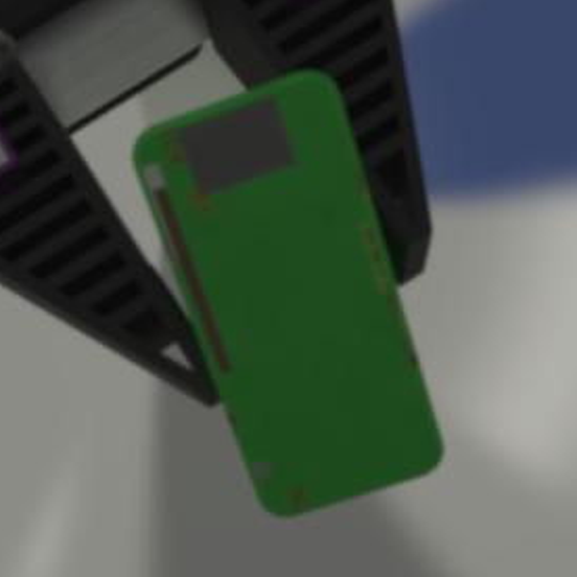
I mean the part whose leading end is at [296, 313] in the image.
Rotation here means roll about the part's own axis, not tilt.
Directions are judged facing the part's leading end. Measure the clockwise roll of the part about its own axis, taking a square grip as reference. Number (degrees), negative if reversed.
12

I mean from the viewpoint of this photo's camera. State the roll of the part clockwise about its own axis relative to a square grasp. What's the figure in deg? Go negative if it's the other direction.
12
